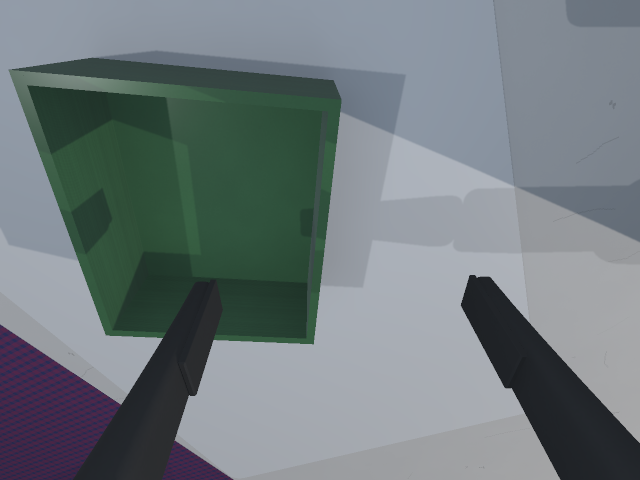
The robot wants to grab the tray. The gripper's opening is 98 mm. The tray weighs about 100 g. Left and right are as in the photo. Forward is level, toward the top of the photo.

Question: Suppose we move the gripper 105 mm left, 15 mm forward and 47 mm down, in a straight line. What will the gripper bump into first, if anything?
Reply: The tray
